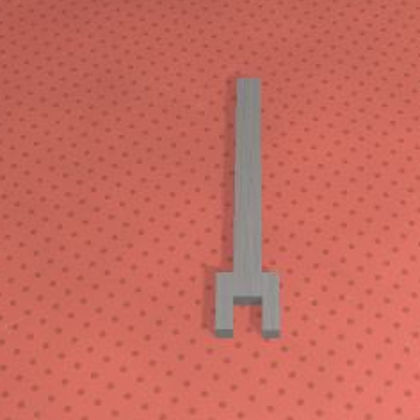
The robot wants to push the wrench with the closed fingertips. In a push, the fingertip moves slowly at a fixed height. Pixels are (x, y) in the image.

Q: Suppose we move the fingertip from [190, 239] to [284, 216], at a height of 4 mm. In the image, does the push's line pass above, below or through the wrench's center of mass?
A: Below it

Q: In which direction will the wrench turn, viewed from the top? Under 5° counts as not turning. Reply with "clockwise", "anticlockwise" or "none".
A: anticlockwise
